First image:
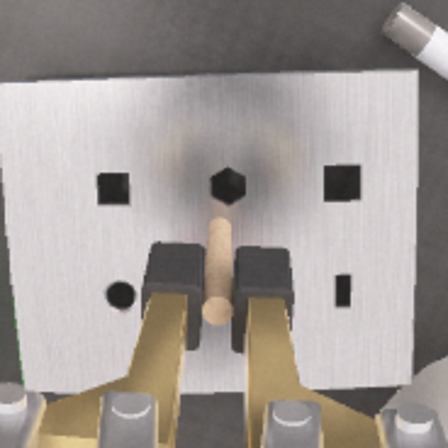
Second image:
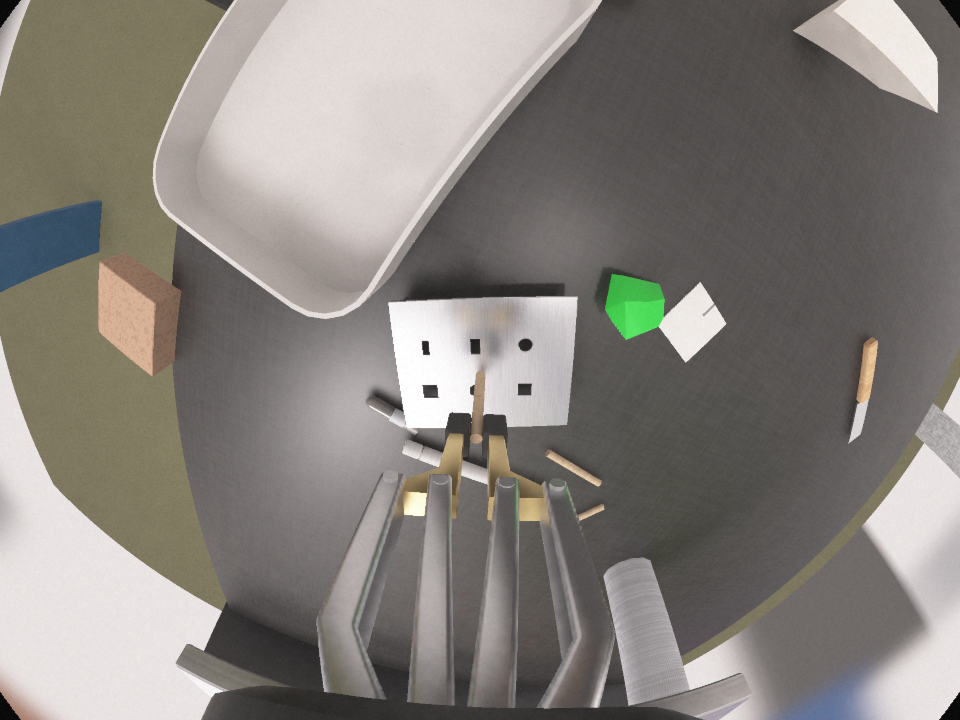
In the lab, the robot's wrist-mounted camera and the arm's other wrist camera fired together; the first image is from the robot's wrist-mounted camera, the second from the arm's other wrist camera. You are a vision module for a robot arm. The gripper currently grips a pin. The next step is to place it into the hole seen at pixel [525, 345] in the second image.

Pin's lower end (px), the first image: (219, 228)
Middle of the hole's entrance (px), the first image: (120, 297)
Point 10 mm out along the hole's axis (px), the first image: (114, 313)
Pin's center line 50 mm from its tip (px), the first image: (217, 309)
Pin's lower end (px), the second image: (480, 374)
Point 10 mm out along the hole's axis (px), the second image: (527, 354)
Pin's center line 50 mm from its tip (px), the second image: (476, 437)
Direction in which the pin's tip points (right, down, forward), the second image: [0.04, -0.46, 0.89]
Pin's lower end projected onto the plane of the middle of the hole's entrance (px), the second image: (480, 374)
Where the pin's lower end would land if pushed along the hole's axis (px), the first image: (219, 228)
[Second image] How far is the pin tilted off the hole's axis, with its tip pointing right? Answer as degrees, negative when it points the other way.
1
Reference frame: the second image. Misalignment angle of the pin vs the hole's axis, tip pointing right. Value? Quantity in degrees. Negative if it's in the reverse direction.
1
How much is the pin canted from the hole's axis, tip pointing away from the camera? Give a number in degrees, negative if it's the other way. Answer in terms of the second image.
-2
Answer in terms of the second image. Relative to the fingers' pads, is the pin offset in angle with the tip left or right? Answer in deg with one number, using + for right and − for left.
1
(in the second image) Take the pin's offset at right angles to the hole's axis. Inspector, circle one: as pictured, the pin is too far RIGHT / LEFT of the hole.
Left
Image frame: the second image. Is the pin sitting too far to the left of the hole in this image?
Yes
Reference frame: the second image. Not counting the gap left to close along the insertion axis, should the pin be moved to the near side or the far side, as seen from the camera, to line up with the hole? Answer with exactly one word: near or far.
near
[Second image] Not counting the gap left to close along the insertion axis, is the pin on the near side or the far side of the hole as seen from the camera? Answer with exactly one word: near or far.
far
